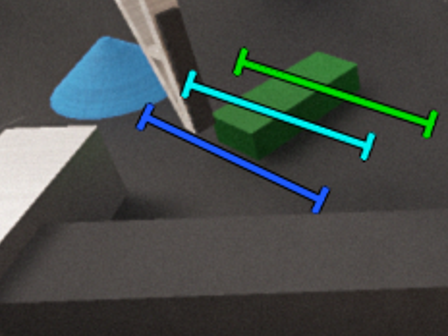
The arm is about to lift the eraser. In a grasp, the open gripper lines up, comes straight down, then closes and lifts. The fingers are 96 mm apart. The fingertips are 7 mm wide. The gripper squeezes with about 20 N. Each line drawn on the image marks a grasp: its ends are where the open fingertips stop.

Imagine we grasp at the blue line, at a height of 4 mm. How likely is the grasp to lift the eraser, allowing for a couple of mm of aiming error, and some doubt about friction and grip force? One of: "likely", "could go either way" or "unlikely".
unlikely
